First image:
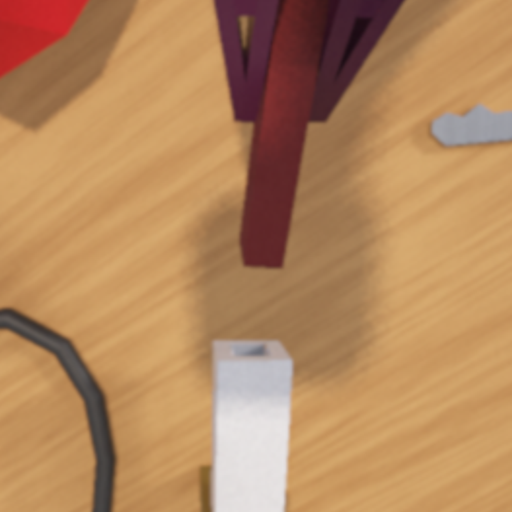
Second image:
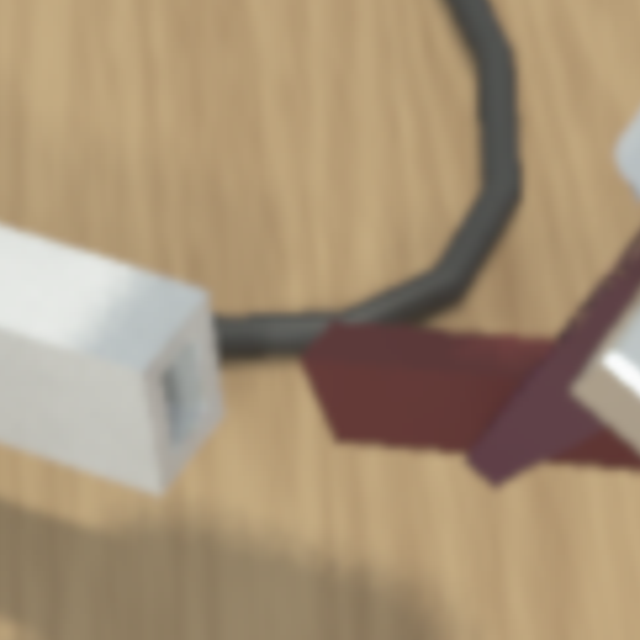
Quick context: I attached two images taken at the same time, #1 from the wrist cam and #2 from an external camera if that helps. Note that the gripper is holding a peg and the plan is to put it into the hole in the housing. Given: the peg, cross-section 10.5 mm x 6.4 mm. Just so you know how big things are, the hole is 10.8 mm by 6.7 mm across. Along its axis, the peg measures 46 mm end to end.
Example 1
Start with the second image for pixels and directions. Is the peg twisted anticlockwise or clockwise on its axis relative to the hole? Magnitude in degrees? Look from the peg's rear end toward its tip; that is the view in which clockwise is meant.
0°
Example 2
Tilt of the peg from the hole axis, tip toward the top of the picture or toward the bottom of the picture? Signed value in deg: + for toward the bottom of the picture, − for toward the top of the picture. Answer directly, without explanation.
10
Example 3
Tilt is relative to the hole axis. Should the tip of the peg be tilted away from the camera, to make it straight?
No
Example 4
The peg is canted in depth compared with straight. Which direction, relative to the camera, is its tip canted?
Away from the camera
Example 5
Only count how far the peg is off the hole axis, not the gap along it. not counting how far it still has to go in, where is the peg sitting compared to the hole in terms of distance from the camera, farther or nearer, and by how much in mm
nearer, 6.5 mm
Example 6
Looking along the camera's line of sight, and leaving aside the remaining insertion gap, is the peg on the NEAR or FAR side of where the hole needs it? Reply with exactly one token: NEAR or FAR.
NEAR
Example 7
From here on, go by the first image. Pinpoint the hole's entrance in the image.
(250, 349)
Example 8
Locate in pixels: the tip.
(259, 255)
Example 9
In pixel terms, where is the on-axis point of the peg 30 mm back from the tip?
(290, 44)
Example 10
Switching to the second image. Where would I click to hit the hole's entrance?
(184, 394)
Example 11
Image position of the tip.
(330, 382)
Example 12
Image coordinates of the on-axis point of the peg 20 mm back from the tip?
(489, 395)
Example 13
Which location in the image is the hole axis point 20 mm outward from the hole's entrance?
(355, 449)
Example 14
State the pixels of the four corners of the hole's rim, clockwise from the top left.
(195, 335), (205, 412), (173, 453), (162, 375)
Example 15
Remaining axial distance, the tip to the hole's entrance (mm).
18.0 mm
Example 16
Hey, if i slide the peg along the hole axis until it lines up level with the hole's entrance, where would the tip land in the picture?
(174, 332)
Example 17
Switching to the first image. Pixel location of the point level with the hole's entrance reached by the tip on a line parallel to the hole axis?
(255, 360)
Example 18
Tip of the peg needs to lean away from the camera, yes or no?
No
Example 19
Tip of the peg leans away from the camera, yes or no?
Yes
